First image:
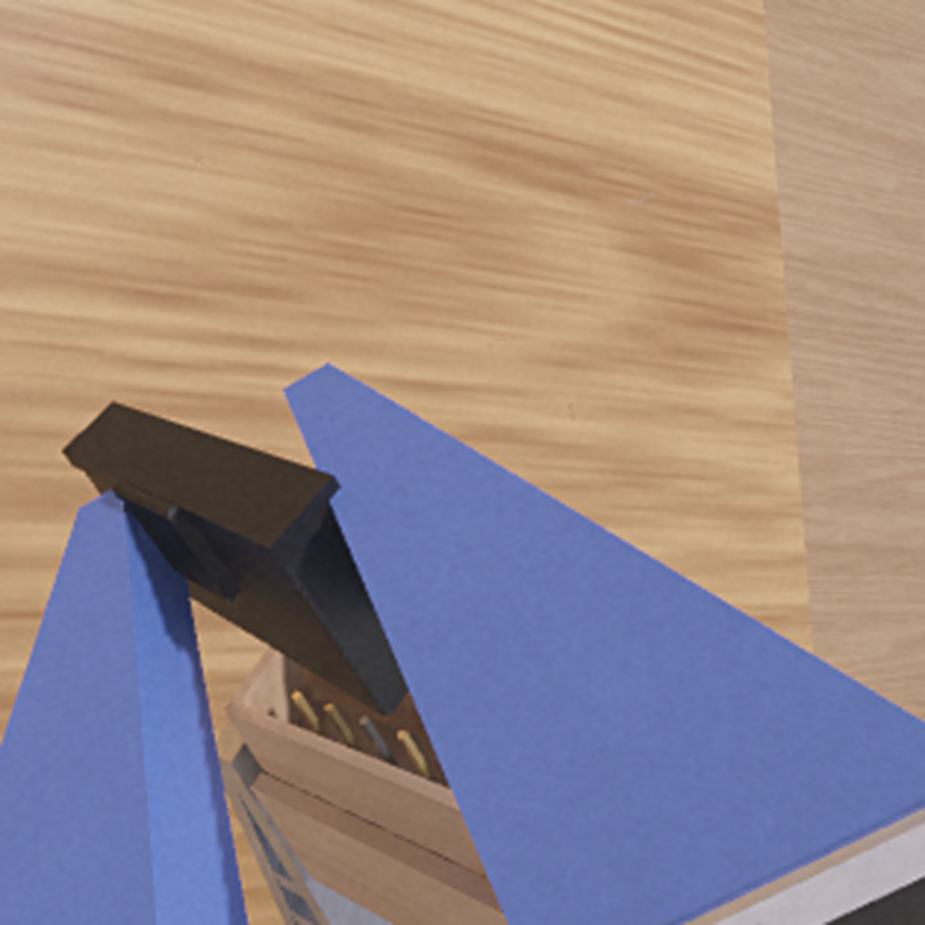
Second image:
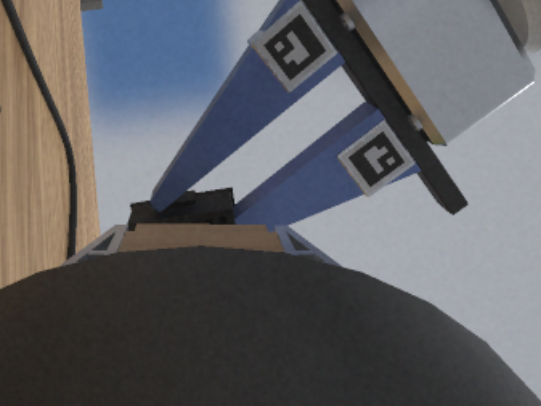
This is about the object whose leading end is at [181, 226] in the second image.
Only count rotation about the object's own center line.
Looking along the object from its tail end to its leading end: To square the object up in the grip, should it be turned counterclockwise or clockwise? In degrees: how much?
31° clockwise

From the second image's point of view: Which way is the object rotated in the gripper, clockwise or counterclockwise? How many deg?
31° clockwise
